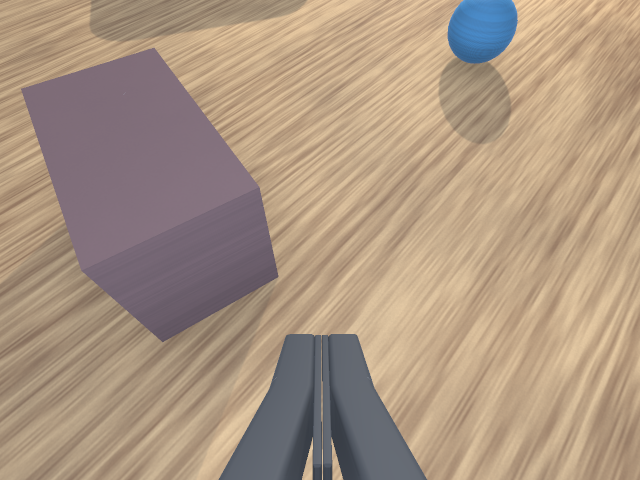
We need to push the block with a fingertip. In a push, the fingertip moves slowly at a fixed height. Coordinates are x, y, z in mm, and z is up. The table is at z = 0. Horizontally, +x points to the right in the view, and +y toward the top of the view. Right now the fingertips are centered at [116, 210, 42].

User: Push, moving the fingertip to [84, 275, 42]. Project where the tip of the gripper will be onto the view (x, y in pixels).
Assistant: [237, 185]

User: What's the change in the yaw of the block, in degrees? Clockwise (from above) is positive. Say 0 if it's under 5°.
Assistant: -14

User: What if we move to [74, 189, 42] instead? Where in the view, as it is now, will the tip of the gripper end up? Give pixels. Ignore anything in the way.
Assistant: [156, 439]

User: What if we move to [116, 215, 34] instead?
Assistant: [322, 348]
